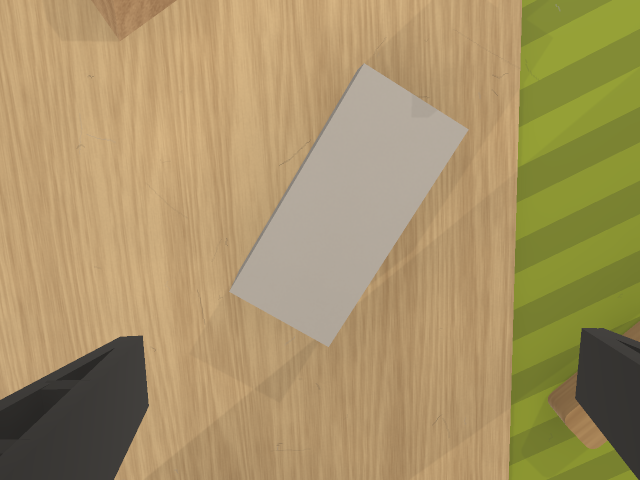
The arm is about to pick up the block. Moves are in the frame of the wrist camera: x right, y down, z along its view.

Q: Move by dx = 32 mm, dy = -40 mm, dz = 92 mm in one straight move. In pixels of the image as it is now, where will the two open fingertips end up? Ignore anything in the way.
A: [305, 211] and [554, 207]

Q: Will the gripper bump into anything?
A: Yes

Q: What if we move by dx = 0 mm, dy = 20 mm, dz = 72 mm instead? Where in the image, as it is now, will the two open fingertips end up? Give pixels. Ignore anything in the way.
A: [209, 380] and [483, 375]

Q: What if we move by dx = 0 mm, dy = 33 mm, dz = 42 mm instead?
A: [189, 450] and [513, 444]
